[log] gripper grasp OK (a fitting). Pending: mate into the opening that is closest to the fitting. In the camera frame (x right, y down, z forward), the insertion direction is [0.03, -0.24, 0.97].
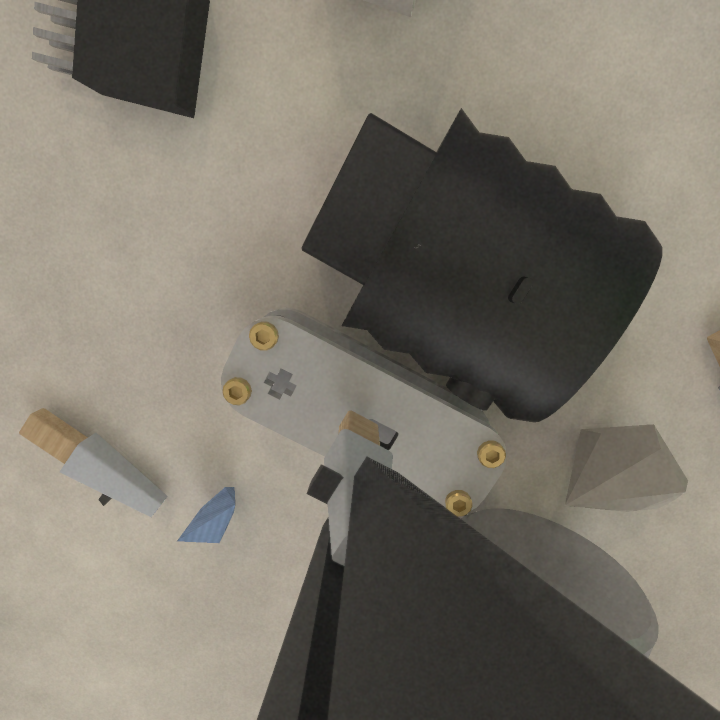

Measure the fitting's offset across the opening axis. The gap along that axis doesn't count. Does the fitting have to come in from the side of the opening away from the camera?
No

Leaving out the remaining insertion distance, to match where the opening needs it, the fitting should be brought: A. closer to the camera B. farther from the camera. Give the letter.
B

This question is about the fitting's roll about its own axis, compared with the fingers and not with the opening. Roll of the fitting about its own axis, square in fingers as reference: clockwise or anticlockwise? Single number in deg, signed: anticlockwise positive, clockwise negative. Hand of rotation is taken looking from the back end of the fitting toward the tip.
0

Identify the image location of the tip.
[358, 425]

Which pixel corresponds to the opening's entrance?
[379, 434]

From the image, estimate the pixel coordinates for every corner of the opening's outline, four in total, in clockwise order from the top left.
[369, 417], [399, 433], [388, 451], [358, 436]

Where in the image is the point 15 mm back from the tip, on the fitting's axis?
[358, 455]

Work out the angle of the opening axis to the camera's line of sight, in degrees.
24 degrees

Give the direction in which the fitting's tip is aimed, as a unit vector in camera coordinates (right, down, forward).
[0.00, -0.26, 0.96]

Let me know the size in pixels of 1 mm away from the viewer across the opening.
3.7

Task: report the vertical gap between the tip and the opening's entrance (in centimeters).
0.39 cm

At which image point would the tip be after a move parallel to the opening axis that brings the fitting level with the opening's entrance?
[359, 419]

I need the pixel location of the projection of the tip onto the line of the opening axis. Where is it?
[379, 441]

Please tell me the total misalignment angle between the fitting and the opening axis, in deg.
2 degrees
